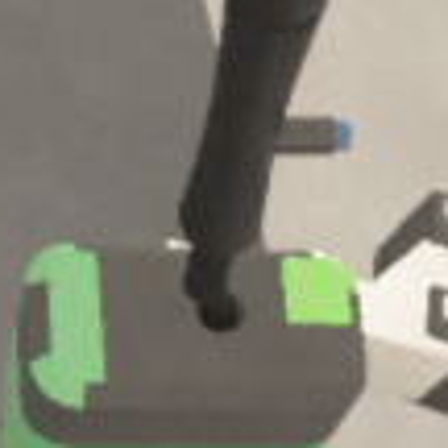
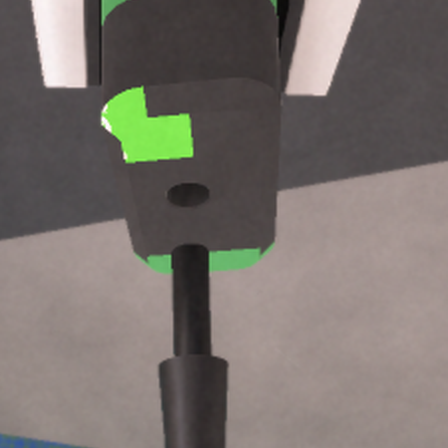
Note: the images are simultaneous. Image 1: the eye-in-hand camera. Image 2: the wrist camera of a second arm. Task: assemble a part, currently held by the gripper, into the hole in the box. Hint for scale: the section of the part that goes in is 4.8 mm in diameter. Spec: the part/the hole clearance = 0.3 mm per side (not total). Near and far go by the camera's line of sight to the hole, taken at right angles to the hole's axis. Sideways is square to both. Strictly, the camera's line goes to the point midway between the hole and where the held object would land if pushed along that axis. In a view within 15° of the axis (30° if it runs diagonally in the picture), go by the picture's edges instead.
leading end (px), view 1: (203, 285)
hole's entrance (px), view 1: (219, 310)
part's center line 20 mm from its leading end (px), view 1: (226, 194)
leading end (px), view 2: (190, 251)
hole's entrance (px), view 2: (188, 196)
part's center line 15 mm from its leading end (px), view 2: (192, 364)
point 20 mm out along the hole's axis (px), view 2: (191, 344)
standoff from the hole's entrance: 5.9 mm
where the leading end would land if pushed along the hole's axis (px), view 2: (189, 210)
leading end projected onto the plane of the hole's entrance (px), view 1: (193, 309)
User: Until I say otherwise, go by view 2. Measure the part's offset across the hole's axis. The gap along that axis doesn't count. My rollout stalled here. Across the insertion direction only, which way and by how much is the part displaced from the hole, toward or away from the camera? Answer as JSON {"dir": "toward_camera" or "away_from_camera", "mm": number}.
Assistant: {"dir": "away_from_camera", "mm": 3.0}
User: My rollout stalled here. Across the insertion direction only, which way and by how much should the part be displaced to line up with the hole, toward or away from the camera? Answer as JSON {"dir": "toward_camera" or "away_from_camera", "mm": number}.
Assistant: {"dir": "toward_camera", "mm": 3.0}
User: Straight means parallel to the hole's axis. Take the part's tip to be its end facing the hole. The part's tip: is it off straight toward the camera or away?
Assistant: Toward, by 5°.
